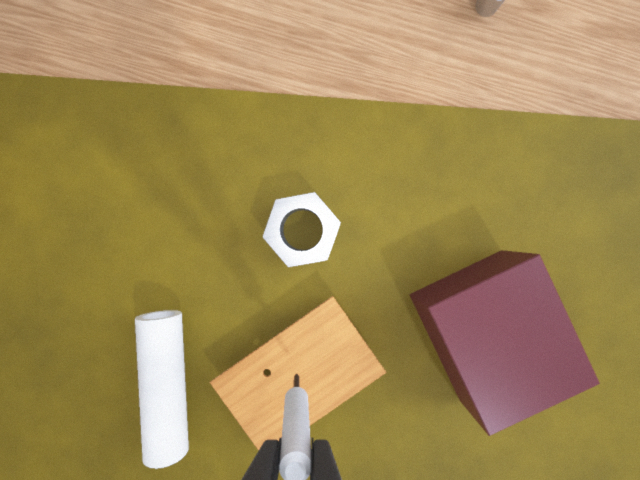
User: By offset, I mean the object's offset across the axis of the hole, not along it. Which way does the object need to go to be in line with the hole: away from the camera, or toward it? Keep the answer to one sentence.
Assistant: It needs to go away from the camera.
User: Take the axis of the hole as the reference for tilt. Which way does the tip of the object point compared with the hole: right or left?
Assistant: Left
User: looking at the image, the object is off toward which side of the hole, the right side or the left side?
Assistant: the right side
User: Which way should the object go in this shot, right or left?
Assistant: It should go left.
